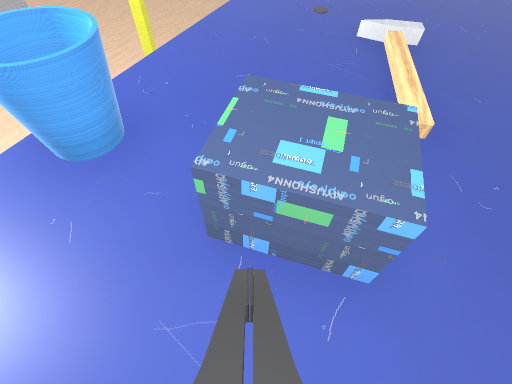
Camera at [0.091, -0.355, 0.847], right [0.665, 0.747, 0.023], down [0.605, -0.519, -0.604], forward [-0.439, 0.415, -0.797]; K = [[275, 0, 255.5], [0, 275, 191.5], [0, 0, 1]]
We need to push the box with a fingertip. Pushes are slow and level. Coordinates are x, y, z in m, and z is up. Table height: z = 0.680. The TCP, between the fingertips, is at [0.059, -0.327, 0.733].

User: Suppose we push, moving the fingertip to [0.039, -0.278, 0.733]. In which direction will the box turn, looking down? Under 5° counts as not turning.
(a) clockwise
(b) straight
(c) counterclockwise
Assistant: b
